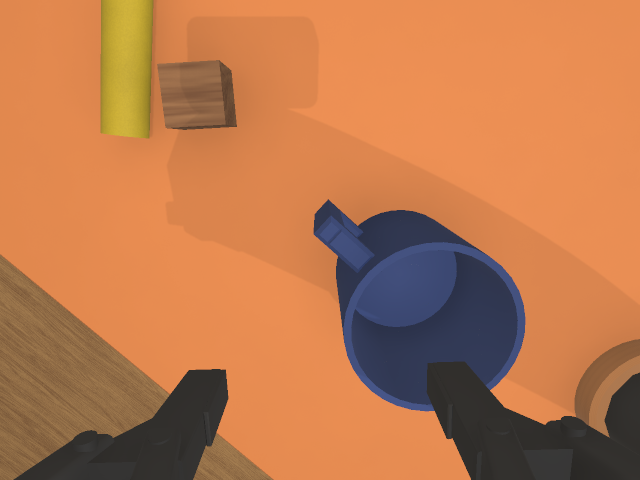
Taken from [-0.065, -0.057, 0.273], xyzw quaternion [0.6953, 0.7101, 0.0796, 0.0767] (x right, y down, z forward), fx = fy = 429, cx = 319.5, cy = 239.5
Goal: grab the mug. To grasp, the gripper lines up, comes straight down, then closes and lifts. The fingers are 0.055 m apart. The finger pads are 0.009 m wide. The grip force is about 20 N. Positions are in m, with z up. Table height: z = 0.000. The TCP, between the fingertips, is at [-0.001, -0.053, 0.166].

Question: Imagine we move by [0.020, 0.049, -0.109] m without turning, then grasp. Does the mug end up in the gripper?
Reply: No.

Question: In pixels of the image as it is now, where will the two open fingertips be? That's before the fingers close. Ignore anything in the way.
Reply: [362, 308] and [465, 305]

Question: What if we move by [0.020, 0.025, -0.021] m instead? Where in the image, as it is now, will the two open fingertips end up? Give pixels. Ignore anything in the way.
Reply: [316, 405] and [481, 400]

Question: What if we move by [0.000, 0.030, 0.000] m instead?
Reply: [337, 385] and [537, 379]

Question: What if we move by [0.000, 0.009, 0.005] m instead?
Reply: [259, 393] and [466, 387]

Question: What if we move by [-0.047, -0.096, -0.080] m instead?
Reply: [39, 179] and [166, 175]

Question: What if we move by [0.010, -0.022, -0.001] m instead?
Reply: [153, 411] and [347, 405]

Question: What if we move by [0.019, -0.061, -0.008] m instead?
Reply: [32, 423] and [214, 418]

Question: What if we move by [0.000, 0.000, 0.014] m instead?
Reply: [215, 414] and [440, 407]
